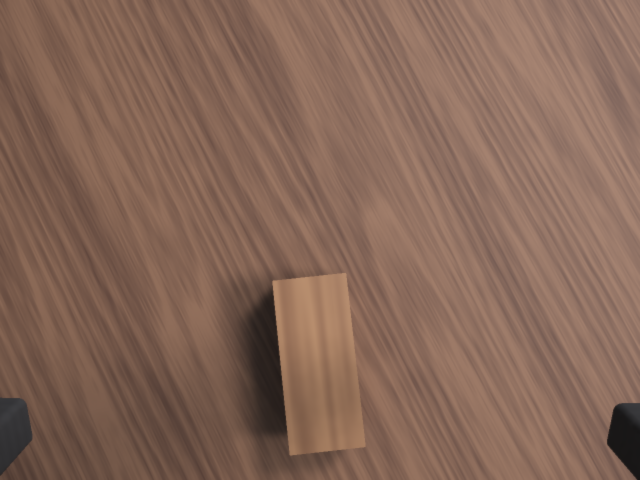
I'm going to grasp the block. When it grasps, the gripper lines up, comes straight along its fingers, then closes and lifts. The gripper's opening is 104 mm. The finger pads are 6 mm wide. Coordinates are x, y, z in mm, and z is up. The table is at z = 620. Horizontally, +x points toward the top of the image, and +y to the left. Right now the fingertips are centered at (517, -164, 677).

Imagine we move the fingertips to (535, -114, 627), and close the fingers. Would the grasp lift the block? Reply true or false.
false
